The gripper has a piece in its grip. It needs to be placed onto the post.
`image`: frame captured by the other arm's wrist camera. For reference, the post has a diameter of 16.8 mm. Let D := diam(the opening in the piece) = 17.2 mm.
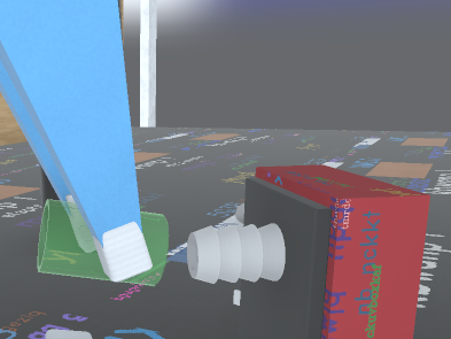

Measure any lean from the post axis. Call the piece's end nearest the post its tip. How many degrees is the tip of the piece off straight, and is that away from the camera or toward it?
5°, away from the camera

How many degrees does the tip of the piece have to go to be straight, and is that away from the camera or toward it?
5°, toward the camera

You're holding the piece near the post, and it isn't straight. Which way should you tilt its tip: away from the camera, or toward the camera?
toward

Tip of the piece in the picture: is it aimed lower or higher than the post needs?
lower

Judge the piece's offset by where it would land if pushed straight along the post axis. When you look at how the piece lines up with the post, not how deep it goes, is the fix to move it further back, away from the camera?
Yes

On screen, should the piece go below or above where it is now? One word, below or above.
below

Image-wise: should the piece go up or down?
Down

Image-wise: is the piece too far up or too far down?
Too far up
